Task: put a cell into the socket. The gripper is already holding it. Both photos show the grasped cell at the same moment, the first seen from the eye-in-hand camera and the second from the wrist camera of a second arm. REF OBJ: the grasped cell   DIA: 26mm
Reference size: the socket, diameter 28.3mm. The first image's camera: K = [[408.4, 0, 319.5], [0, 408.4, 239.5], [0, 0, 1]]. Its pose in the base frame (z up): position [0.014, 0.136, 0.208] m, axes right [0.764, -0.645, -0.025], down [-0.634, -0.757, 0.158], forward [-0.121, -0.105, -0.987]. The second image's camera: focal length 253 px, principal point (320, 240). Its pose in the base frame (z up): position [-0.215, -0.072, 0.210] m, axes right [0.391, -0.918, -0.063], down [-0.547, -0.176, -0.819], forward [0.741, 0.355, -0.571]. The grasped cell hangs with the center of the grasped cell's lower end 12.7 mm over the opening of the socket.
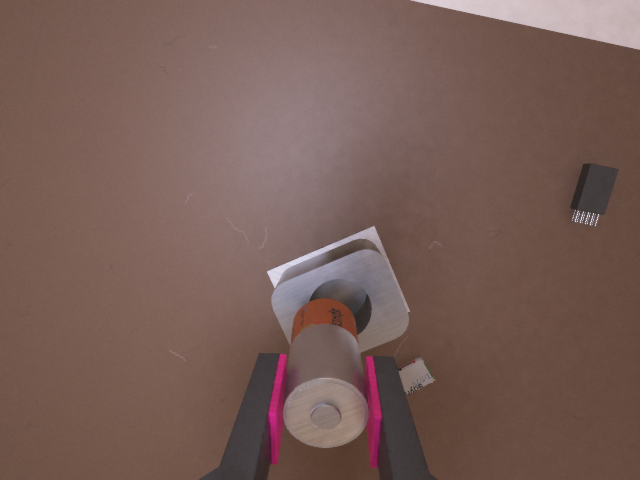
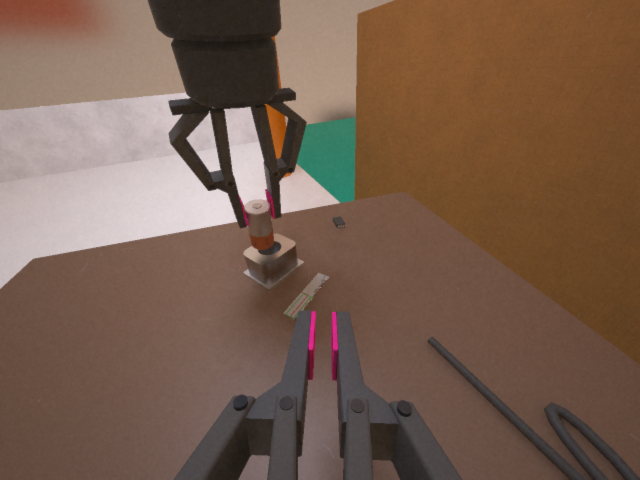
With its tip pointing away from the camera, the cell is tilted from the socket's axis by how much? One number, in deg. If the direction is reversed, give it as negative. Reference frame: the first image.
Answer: -10

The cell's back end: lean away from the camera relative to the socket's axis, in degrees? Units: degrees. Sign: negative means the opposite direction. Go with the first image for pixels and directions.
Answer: 10

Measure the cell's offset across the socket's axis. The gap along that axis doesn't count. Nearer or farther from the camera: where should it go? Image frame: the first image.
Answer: nearer

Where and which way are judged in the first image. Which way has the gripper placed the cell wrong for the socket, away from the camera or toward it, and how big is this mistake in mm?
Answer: Away from the camera, 2.6 mm.

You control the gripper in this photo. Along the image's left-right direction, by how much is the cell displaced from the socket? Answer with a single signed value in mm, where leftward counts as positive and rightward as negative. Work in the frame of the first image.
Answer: +6.7 mm

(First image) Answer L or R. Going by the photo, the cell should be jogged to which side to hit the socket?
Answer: R

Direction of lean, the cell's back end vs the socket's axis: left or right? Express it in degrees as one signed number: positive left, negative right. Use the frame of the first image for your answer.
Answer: -1

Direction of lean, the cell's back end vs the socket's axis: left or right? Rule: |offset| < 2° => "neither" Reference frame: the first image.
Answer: neither
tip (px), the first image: (324, 326)
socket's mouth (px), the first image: (339, 309)
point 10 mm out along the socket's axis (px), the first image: (340, 317)
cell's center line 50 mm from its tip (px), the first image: (325, 415)
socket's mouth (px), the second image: (269, 247)
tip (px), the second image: (262, 242)
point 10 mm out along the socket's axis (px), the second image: (268, 241)
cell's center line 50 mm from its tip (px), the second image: (257, 206)
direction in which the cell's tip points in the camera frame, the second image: [-0.04, 0.73, 0.68]
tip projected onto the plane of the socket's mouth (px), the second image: (264, 250)
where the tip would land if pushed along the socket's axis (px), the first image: (324, 315)
